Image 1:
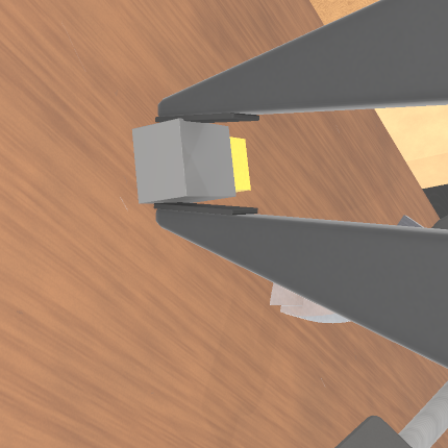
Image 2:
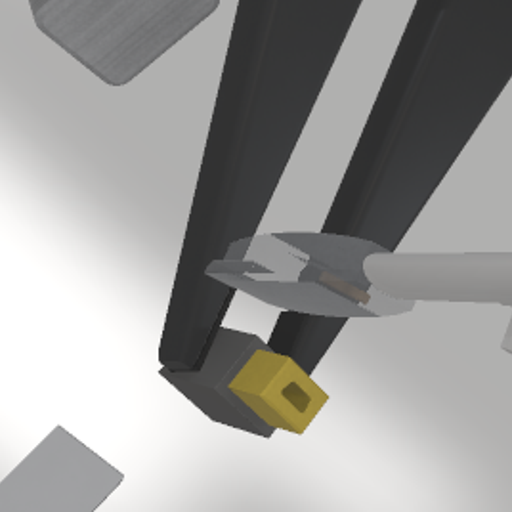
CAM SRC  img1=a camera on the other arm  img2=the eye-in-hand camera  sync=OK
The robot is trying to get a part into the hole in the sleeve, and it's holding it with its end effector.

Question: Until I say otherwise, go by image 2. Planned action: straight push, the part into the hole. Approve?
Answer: No. Swing the part's tail end 4 degrees down in the image and 6 degrees farther from the camera, pivoting on its leading end. Twist it 16 degrees clockwise, as seen from its tail end. Move the part 14.2 mm down in the image and 21.4 mm farther from the camera. Then slide it straight in.
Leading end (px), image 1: (275, 293)
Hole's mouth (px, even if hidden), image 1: (233, 167)
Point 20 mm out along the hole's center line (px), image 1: (280, 170)
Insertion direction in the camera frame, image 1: [-0.54, -0.06, -0.84]
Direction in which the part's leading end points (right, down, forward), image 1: [-0.56, -0.18, -0.81]
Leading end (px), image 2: (221, 273)
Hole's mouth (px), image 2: (297, 396)
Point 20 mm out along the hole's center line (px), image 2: (383, 420)
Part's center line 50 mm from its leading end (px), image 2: (448, 277)
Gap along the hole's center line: 5.6 mm
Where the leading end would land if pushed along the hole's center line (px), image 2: (198, 269)
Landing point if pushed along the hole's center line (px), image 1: (261, 297)
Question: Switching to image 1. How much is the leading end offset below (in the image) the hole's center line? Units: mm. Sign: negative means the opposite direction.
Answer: +25.4
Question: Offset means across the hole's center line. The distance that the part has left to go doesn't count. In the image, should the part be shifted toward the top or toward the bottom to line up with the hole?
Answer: Toward the top
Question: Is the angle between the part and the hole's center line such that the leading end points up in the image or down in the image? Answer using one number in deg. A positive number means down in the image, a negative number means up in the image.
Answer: -7
